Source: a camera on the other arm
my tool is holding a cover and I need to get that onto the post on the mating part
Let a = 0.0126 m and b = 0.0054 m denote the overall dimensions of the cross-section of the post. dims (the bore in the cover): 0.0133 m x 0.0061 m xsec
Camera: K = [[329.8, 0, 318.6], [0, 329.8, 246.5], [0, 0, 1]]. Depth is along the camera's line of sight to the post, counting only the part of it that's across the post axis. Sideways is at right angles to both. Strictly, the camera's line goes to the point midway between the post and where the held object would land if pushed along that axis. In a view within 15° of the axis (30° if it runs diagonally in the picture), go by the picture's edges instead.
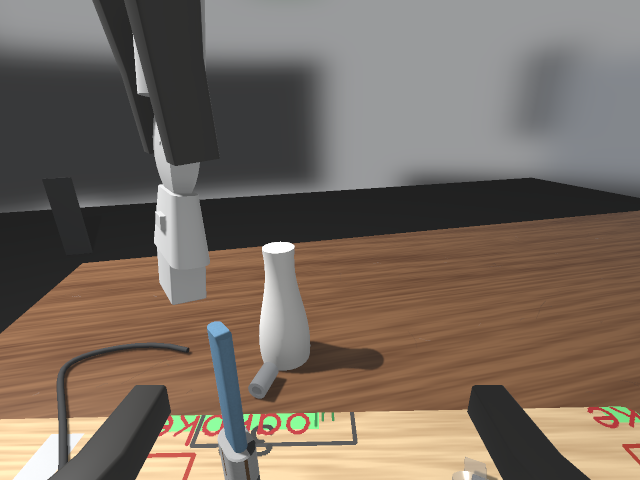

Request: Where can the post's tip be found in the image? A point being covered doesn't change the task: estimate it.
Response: (219, 330)
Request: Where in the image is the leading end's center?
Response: (182, 290)
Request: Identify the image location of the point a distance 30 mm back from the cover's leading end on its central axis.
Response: (177, 193)
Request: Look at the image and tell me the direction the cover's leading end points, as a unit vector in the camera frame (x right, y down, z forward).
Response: [-0.09, 0.94, 0.32]
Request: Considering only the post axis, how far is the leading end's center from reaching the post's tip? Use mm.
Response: 18.3 mm
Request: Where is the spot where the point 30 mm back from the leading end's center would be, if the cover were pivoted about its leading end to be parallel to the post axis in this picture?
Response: (163, 193)
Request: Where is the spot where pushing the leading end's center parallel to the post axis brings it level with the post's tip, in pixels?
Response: (191, 339)
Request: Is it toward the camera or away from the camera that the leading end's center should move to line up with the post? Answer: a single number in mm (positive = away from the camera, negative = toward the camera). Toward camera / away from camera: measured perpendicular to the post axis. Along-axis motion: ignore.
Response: 1.7
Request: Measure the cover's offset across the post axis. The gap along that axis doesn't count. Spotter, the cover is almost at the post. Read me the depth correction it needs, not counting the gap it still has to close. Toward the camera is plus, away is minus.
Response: -1.7 mm
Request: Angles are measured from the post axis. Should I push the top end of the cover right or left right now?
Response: Left
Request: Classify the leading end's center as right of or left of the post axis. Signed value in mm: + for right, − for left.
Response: -8.9
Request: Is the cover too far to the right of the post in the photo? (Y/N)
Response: N
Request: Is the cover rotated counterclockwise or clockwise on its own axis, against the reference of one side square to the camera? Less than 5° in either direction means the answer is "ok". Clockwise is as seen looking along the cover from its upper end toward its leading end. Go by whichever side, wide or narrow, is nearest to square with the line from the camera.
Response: Counterclockwise
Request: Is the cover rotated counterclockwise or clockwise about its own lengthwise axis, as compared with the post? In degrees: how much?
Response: Clockwise, 2.6°
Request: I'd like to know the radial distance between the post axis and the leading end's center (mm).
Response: 9.1 mm
